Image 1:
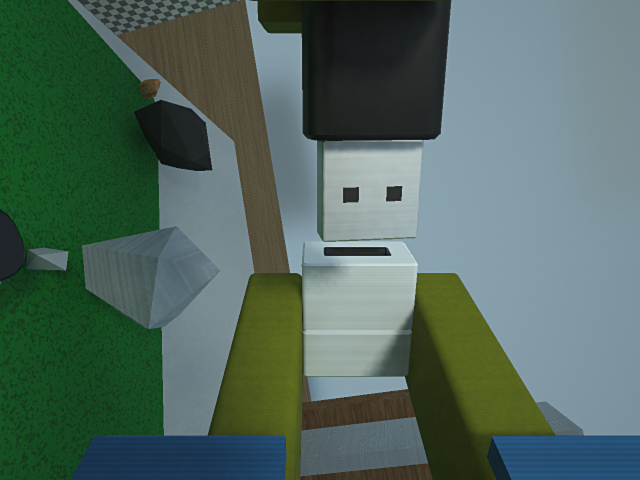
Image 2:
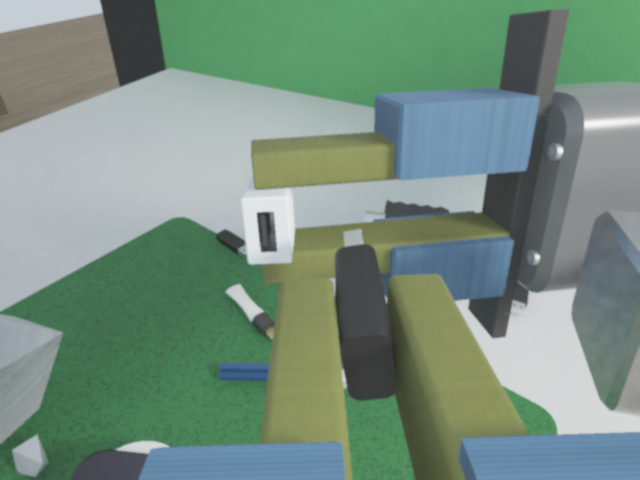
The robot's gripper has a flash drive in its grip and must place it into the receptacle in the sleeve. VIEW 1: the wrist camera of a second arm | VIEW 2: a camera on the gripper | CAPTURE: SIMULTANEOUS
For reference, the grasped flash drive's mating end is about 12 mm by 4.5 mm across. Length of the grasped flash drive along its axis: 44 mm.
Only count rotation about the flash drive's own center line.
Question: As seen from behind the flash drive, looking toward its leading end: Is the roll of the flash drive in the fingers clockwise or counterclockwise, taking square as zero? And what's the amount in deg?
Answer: counterclockwise, 8°

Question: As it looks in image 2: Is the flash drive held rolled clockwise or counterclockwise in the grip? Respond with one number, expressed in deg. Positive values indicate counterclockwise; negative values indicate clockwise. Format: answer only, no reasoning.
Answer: 8

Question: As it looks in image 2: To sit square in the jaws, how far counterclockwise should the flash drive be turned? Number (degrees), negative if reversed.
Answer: -8

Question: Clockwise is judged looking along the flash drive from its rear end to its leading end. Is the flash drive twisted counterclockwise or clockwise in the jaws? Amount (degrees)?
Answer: counterclockwise, 8°
